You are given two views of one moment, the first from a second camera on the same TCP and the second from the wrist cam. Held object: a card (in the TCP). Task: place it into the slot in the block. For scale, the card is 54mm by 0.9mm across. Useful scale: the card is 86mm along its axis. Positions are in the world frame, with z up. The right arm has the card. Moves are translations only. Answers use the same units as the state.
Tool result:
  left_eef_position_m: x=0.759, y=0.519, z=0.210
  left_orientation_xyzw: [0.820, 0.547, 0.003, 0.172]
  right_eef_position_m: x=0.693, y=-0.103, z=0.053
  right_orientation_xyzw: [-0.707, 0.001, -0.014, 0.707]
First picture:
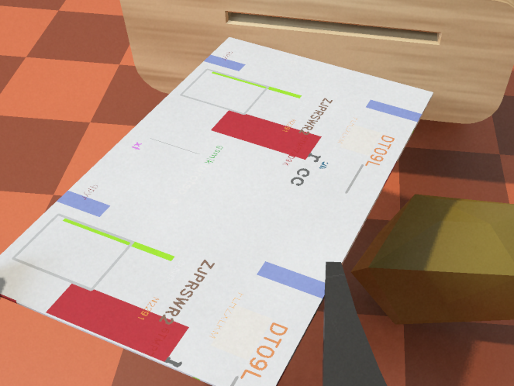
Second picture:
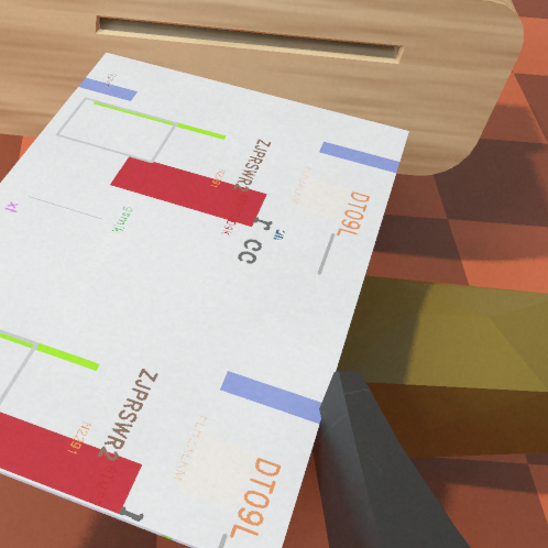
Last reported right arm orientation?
[-0.707, 0.001, -0.014, 0.707]
